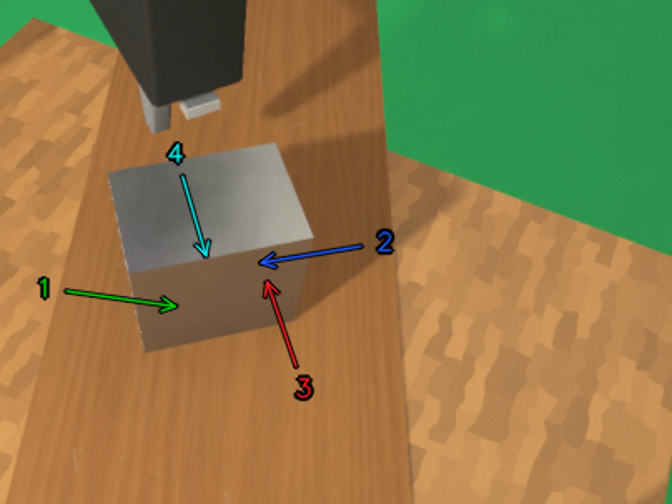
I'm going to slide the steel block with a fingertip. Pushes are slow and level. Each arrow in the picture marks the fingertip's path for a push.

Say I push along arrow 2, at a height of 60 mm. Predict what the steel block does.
It slides, and turns clockwise by about 15° (seen from above).
